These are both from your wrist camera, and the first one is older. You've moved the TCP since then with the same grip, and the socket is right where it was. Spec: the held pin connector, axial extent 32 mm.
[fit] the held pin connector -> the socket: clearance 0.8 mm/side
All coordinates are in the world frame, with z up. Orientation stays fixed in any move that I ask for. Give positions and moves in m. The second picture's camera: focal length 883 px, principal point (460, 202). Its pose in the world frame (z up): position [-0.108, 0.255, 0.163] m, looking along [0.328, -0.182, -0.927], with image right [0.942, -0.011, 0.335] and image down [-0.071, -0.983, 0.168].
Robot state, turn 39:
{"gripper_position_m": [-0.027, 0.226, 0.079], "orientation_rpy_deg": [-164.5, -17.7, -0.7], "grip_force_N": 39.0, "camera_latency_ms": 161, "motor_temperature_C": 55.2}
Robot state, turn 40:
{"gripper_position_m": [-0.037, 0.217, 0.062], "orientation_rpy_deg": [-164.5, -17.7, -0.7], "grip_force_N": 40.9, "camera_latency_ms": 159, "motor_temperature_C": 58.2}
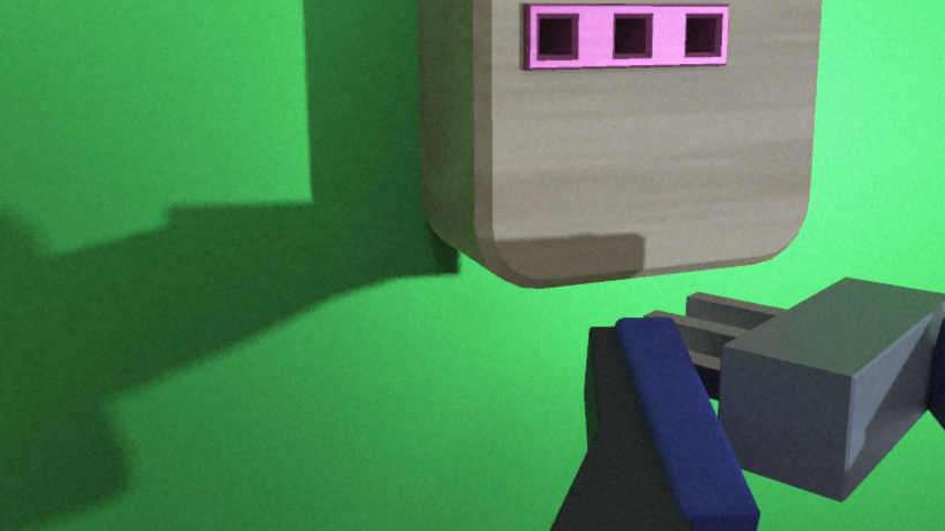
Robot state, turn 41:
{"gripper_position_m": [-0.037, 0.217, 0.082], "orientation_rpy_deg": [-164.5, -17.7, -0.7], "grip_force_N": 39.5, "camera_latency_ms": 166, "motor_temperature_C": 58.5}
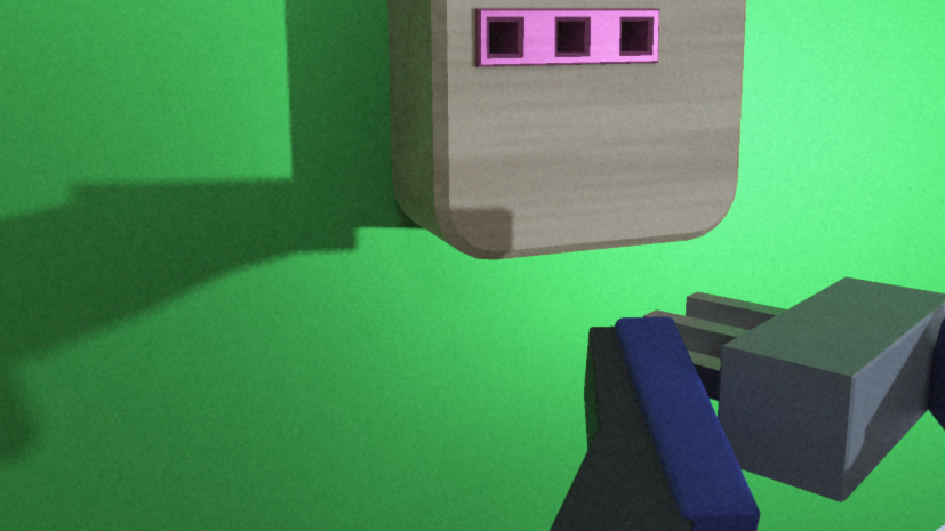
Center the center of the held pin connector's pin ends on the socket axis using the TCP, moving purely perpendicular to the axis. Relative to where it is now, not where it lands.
[0.005, 0.039, 0.000]
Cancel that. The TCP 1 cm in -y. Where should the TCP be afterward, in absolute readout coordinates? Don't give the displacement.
[-0.037, 0.207, 0.082]
